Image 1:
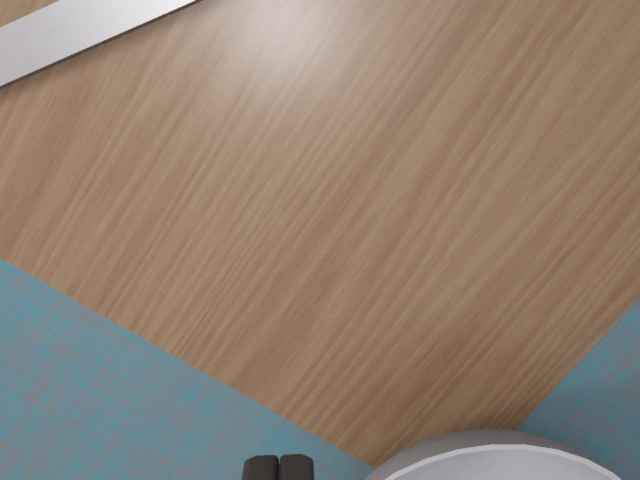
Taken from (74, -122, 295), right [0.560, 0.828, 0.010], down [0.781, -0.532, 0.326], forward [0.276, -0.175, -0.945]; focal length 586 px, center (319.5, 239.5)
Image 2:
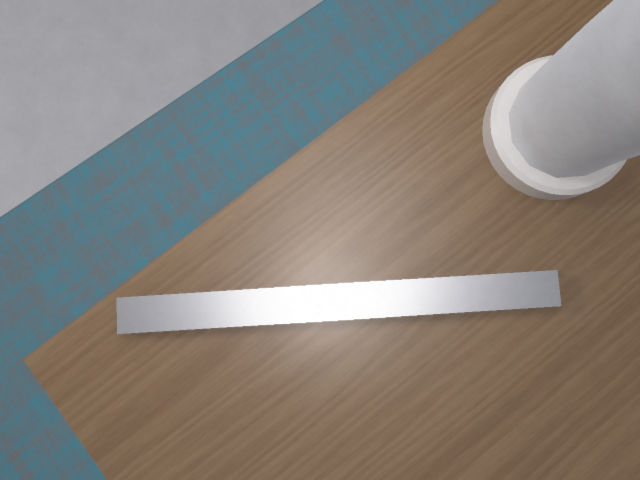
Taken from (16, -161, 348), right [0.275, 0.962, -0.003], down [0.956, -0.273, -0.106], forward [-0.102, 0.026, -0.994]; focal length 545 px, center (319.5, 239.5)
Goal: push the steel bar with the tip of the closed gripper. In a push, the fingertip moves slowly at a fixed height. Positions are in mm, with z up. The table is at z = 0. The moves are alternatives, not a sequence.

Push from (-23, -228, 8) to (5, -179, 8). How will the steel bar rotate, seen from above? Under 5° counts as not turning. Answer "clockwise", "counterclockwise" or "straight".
straight

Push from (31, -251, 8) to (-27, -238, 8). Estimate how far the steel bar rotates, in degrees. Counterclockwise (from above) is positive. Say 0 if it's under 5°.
-16

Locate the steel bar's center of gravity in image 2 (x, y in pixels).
(338, 301)

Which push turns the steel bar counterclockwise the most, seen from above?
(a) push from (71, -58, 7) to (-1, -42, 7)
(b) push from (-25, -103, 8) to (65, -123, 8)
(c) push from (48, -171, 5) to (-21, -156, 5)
(a)

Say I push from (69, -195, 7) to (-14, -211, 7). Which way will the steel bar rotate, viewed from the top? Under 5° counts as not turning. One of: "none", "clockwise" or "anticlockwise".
clockwise
